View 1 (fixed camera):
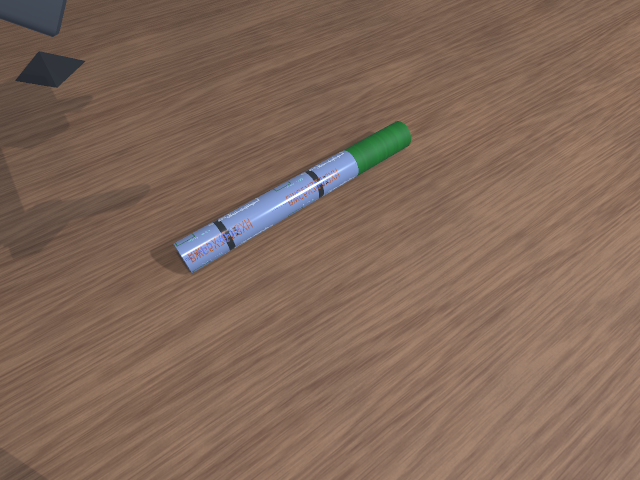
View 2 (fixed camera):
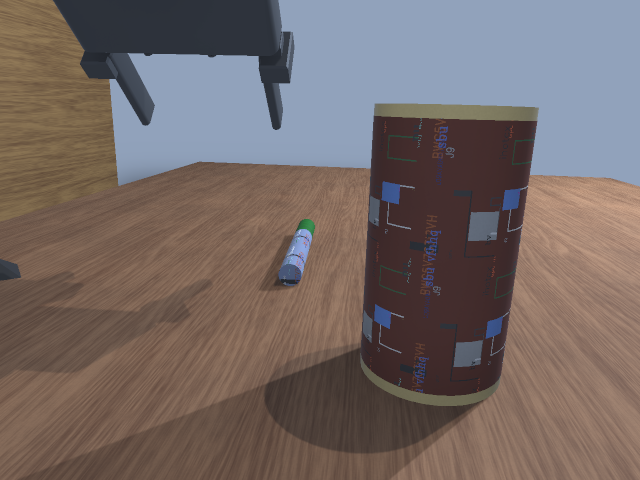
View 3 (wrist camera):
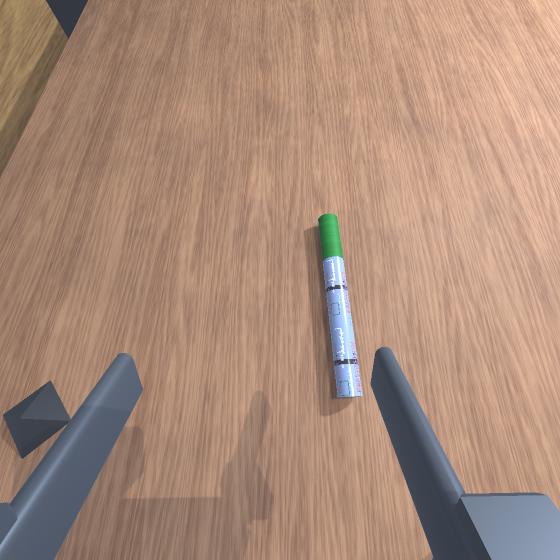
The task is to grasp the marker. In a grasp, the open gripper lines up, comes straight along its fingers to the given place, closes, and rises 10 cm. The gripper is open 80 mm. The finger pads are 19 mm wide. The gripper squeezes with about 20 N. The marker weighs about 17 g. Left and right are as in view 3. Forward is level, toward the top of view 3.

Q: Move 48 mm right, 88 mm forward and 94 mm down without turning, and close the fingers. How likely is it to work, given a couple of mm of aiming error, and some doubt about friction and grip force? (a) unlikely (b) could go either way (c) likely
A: b

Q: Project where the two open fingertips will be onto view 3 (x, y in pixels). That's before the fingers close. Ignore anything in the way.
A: (281, 263) and (387, 261)
